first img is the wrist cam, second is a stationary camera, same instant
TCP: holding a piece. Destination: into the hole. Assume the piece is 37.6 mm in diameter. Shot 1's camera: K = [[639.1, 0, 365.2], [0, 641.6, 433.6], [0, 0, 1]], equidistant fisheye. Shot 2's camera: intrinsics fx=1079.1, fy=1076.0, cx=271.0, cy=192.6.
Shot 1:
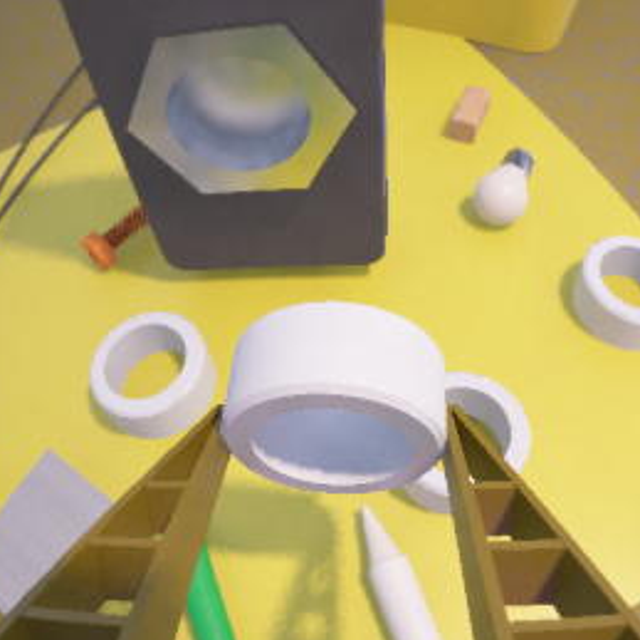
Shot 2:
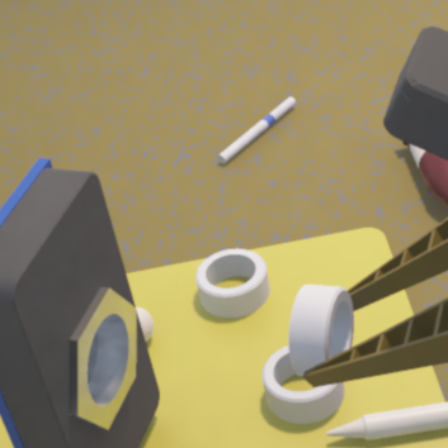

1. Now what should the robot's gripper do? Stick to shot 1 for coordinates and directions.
Tilt the piece's tail end 2° to the right and 3° further from the camera, pivoting on its leading end. Shift the piece 28.8 mm to the left and 7.2 mm further from the camera. Then slide it straight in.
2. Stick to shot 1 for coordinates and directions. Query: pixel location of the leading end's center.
(338, 370)
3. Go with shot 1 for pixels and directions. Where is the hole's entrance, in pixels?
(237, 117)
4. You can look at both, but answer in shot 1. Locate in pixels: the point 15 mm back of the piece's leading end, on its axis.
(332, 445)
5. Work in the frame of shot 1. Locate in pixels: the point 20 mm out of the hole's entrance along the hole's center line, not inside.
(224, 167)
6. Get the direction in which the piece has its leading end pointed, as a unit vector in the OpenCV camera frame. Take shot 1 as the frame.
[0.05, -0.88, 0.48]
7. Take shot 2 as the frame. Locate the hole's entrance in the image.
(108, 359)
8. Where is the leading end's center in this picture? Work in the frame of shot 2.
(304, 330)
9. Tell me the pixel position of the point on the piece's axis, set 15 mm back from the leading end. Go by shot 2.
(339, 333)
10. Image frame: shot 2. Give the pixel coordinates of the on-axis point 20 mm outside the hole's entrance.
(153, 365)
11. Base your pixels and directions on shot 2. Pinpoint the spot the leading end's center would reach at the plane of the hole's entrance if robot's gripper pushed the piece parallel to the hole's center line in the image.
(136, 310)
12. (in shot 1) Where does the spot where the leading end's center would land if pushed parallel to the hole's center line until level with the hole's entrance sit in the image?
(353, 111)
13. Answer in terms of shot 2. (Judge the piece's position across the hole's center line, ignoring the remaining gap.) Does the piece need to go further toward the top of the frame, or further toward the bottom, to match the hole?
Further toward the bottom
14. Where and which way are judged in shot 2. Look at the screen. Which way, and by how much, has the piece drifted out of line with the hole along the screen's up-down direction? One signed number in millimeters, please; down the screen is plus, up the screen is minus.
-22.0 mm
